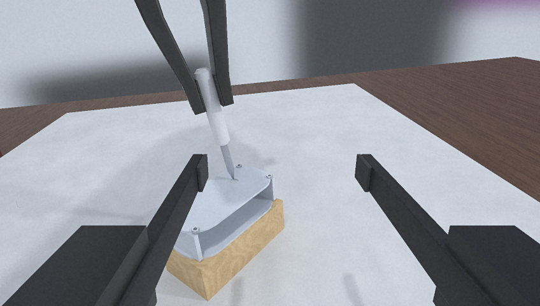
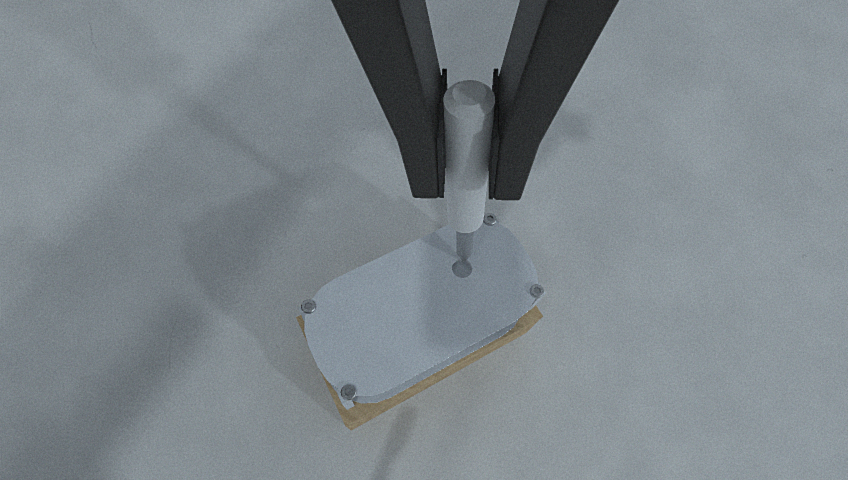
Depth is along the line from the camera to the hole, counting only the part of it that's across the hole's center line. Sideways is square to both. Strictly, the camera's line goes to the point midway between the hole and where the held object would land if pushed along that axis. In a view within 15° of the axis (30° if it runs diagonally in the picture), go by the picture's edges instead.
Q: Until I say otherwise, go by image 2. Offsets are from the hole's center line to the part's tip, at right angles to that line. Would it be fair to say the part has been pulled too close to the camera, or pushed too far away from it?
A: pushed
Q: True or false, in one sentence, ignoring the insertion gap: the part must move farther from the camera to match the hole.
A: False, it must not move farther from the camera.
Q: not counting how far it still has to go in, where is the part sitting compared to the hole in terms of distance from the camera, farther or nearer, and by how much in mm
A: farther, 2.8 mm
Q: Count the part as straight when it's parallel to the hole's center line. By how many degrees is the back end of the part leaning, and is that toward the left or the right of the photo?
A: 7°, toward the left.
